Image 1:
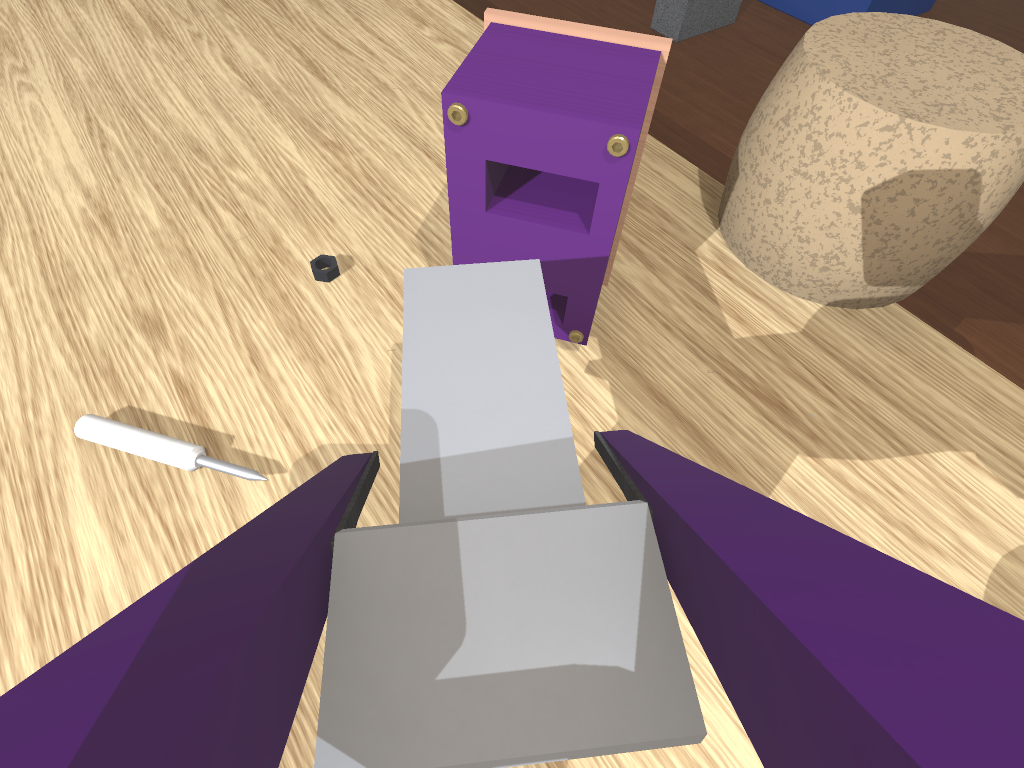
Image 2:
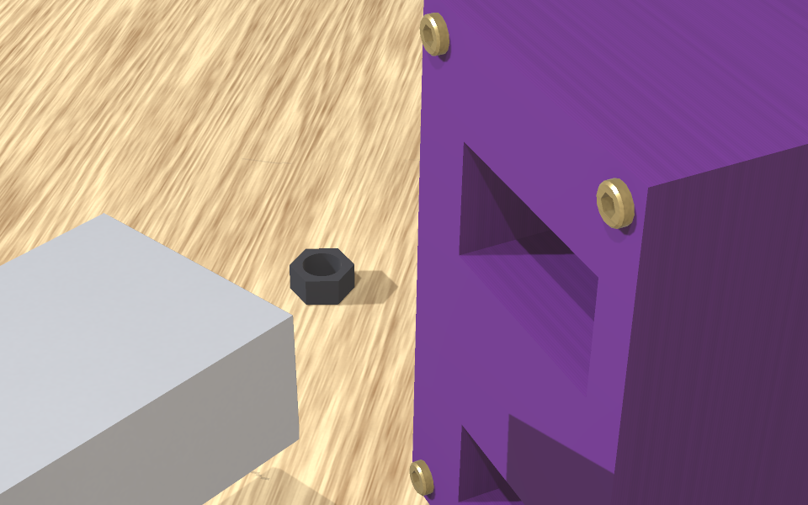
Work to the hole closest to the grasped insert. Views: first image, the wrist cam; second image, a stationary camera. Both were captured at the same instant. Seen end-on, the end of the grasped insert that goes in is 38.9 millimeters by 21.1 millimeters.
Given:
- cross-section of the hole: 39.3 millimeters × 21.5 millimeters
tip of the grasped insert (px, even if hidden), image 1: (474, 287)
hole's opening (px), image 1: (539, 198)
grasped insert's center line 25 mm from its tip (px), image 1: (479, 351)
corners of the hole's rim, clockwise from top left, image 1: (485, 159), (599, 183), (589, 235), (485, 212)
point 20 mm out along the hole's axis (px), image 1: (524, 234)
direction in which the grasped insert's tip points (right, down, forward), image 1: [-0.10, -0.82, 0.57]
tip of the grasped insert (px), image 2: (205, 319)
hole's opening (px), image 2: (522, 265)
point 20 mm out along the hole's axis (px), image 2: (402, 299)
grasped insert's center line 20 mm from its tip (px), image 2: (96, 384)
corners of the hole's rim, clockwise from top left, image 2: (463, 141), (598, 277), (586, 398), (458, 255)
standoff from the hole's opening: 47.2 mm
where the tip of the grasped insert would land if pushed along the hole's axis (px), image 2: (495, 239)
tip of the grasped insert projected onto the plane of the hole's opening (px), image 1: (515, 195)
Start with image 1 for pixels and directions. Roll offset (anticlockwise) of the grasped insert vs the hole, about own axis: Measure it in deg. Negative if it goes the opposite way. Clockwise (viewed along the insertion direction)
3
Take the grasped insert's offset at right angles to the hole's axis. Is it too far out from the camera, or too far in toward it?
Too far out from the camera, 3.0 mm.
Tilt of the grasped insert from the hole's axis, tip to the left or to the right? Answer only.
left
